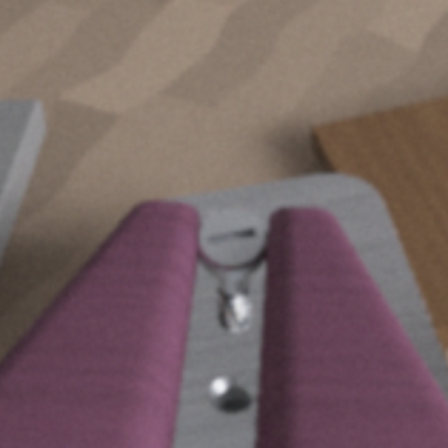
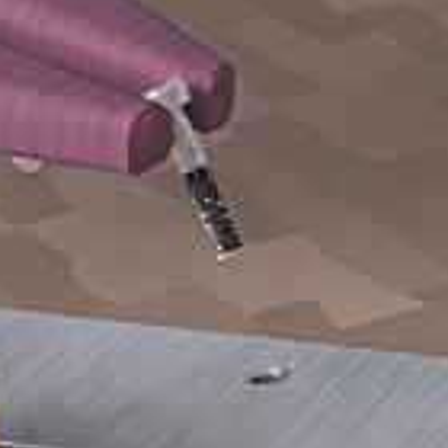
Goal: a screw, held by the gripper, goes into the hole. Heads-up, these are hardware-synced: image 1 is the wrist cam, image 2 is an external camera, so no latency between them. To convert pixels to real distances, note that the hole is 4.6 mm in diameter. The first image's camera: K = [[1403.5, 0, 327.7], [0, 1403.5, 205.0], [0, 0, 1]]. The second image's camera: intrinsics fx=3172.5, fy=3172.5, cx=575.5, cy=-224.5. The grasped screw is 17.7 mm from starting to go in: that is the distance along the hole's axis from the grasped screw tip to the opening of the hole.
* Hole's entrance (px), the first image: (232, 394)
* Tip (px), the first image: (234, 318)
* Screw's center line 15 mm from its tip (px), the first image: (232, 270)
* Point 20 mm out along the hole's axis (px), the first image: (221, 285)
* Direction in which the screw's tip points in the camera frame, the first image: [-0.05, 0.43, 0.90]
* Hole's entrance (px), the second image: (265, 375)
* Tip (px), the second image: (231, 252)
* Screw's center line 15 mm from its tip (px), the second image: (186, 151)
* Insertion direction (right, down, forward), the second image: [0.03, 0.98, 0.22]
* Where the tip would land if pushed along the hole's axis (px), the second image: (238, 374)
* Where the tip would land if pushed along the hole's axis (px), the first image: (243, 414)
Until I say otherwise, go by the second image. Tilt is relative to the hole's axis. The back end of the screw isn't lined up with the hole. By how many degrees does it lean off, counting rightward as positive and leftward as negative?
-21°
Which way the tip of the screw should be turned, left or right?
It should be turned to the left.
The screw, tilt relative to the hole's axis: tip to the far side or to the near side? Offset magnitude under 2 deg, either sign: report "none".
Near side
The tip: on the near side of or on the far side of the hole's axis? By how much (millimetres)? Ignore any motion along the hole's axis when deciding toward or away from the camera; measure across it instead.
0.9 mm to the far side
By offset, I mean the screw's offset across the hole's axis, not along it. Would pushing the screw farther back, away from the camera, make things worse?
Yes
